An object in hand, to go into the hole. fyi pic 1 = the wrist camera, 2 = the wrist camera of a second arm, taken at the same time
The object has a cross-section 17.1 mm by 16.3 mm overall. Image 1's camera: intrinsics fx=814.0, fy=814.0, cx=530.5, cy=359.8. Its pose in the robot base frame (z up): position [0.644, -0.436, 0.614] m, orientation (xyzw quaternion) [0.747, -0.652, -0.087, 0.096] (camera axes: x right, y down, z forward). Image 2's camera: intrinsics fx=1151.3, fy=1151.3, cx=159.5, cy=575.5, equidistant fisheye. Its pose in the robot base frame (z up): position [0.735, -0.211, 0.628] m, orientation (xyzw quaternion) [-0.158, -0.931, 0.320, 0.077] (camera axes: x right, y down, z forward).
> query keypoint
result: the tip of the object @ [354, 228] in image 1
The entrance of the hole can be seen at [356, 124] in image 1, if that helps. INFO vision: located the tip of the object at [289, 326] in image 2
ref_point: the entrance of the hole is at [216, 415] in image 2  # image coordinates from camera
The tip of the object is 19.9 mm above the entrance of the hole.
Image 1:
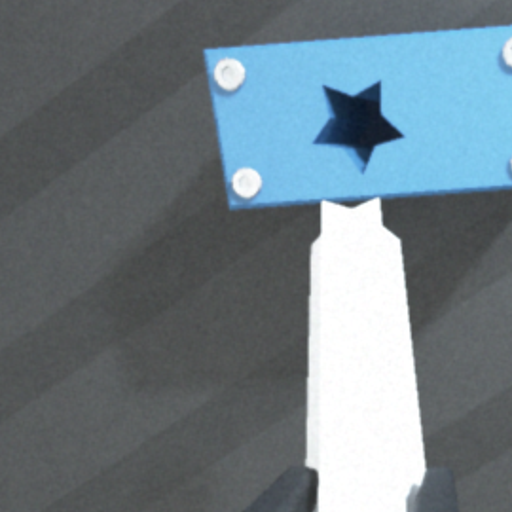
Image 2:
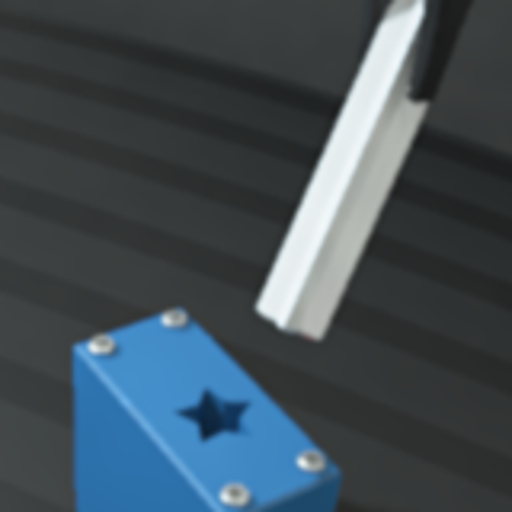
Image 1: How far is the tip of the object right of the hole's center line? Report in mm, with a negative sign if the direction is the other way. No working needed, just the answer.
2.6
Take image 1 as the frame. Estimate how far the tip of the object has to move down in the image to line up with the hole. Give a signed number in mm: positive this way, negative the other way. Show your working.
Leading end at [354, 228], hole at [356, 124]
Gap along the axis ≈ 19.9 mm
Pushed straight in, it lands at [373, 219]
Its miss has a component of 95.2 px down in the image
Scale that way ≈ 4.7 px/mm
Offset = 95.2 / 4.7 = 20.3 mm
So: -20.3
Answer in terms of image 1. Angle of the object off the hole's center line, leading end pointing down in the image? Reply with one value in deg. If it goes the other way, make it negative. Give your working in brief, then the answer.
Leading end at [354, 228]
50 mm back along its center line: [361, 410]
If it were straight, that would be at [276, 265]
The difference has a component of 156.1 px down in the image
At about 6.65 px/mm, that's 156.1 / 6.65 = 23.5 mm
Its back end leans asin(23.5 / 50) = 28° that way, so its leading end points up in the image
So: -28
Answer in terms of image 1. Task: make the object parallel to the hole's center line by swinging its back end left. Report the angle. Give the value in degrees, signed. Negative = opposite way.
11
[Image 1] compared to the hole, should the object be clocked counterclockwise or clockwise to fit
counterclockwise
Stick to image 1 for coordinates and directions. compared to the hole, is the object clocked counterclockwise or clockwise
clockwise
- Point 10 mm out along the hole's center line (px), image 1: [346, 123]
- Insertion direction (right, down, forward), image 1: [0.01, -0.26, 0.97]
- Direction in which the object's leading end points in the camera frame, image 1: [-0.18, -0.68, 0.71]
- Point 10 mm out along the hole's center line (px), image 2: [220, 385]
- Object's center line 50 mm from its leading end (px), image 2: [372, 140]
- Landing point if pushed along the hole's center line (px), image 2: [280, 386]
